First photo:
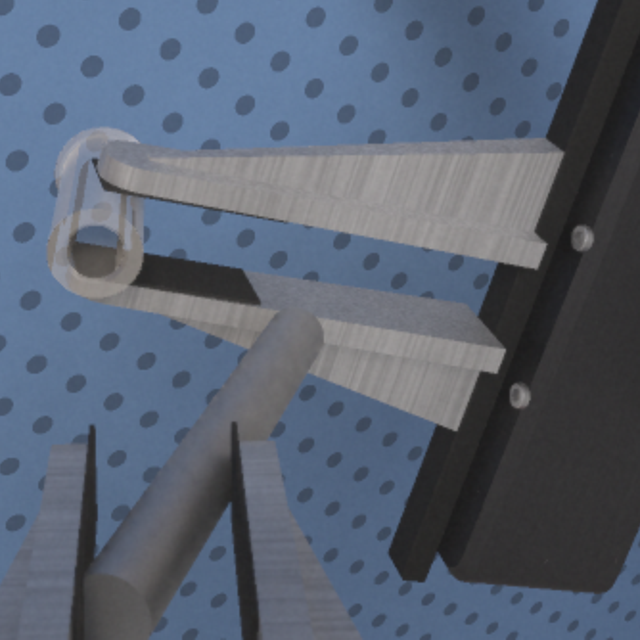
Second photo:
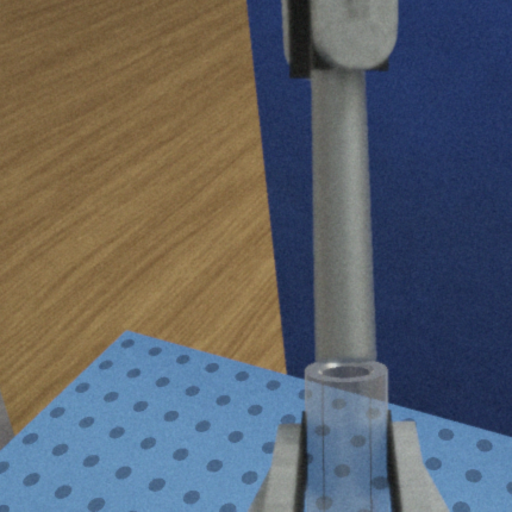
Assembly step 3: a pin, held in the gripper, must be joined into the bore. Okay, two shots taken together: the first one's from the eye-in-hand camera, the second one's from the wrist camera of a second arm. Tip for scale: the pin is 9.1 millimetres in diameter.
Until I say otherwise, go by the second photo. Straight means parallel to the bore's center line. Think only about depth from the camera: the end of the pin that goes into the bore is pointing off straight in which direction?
Toward the camera

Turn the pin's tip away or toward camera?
away

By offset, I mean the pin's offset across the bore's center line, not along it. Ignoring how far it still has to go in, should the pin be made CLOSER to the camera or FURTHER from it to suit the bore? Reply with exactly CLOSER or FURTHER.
FURTHER
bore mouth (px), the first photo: (94, 253)
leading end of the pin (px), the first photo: (296, 334)
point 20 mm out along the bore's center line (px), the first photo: (88, 308)
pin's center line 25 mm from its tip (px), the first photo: (252, 399)
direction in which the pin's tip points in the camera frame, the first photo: [0.32, -0.17, 0.93]
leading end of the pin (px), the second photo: (345, 360)
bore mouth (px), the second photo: (346, 369)
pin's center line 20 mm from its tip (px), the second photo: (342, 230)
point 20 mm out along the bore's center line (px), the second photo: (344, 266)
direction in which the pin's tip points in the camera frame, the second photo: [0.03, 0.94, -0.34]
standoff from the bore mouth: 11.2 mm
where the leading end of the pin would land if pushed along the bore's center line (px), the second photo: (346, 434)
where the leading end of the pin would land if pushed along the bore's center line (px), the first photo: (289, 303)
